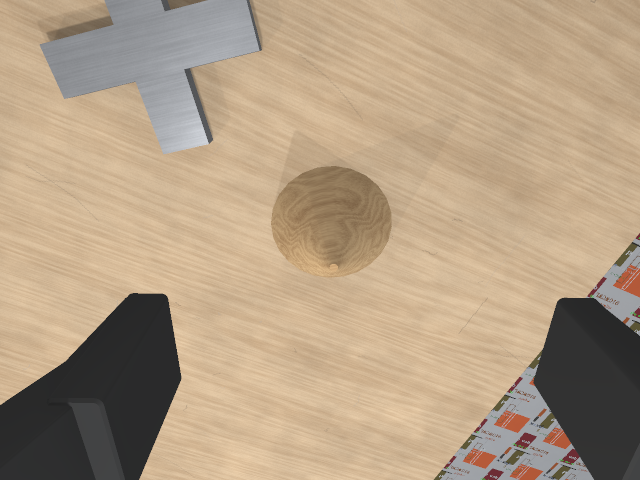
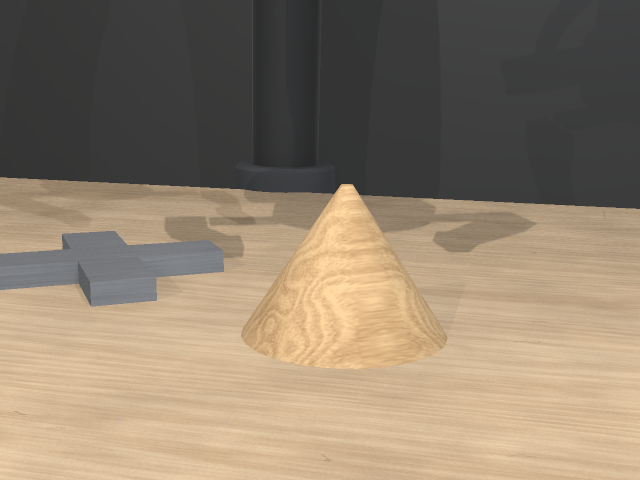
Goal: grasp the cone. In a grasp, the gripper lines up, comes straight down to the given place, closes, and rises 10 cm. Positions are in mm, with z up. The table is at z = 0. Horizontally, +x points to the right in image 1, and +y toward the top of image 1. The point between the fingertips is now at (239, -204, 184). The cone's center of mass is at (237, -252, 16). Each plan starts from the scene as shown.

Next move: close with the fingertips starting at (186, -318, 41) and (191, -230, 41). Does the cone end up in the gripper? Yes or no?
No

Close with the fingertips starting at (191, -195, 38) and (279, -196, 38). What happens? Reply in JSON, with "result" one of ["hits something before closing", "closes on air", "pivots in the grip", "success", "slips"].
{"result": "closes on air"}
